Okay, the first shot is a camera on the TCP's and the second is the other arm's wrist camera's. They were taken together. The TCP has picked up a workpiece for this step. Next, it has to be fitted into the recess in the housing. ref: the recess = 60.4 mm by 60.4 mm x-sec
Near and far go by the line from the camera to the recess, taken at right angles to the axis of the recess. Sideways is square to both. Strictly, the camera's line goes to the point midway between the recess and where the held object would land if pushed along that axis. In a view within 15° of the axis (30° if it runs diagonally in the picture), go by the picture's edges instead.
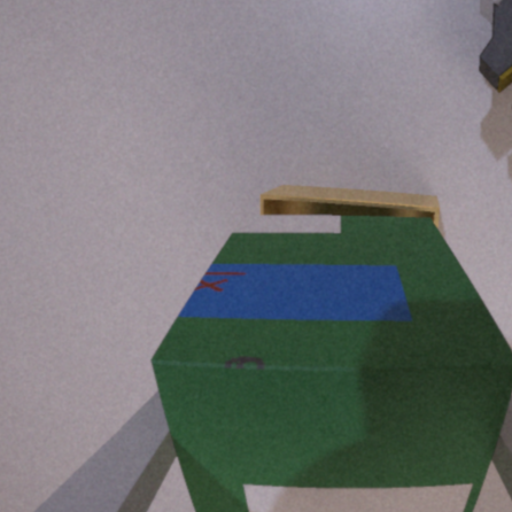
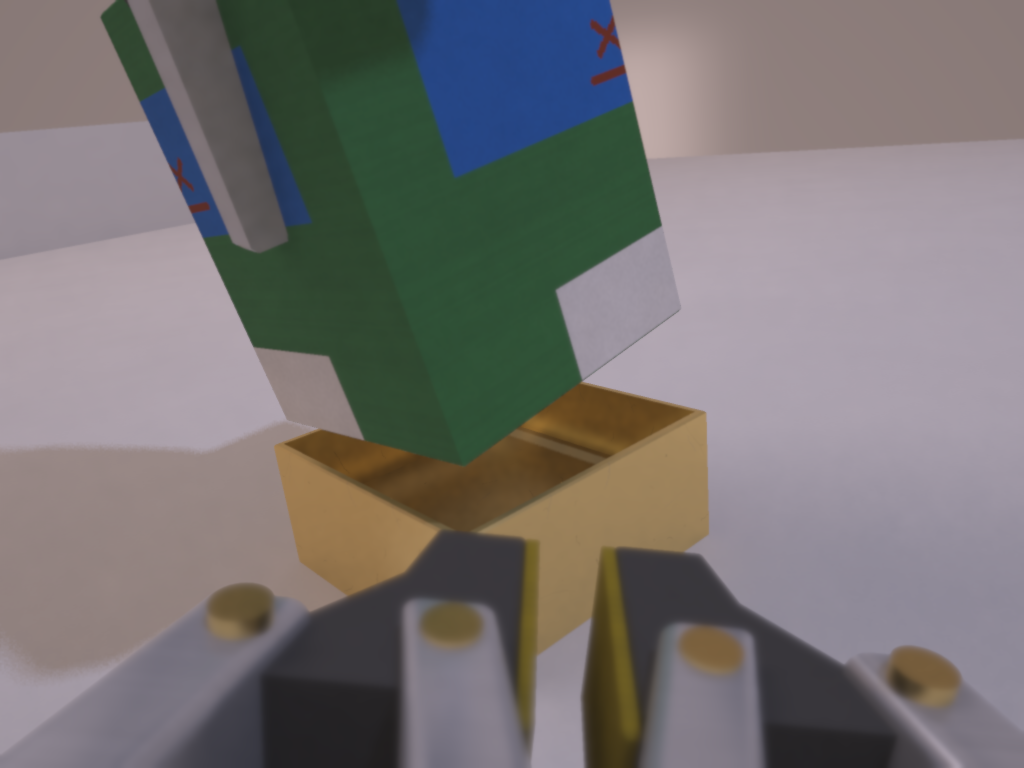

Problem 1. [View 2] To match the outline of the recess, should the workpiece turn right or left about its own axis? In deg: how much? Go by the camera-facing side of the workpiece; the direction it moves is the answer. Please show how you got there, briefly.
Across its leading end, its midline runs from [362, 441] to [572, 308]
Matched to the recess, that would run from [360, 441] to [574, 308]
So it's rolled about 1° right
Answer: 1° left
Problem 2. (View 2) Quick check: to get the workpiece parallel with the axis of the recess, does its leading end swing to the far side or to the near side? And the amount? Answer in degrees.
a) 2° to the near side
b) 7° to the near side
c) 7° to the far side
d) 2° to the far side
a
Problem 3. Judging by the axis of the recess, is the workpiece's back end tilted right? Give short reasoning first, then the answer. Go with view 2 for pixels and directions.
Leading end at [478, 367]
50 mm back along its center line: [390, 115]
If it were straight, that would be at [445, 103]
The difference has a component of 55.9 px left
At about 5.65 px/mm, that's 55.9 / 5.65 = 9.9 mm
Its back end leans asin(9.9 / 50) = 11° that way, so its leading end points right
Answer: No
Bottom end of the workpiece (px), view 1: [336, 299]
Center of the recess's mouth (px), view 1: [342, 286]
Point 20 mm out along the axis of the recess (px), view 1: [332, 307]
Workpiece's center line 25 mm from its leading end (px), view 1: [335, 339]
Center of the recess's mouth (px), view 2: [485, 427]
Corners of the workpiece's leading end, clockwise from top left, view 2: [287, 421], [487, 306], [681, 310], [464, 468]
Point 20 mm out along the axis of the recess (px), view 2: [473, 334]
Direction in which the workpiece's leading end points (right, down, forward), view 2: [0.29, 0.88, 0.37]
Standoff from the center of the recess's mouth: 13.1 mm
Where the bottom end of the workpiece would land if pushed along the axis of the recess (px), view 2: [486, 428]
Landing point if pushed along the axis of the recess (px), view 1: [342, 286]
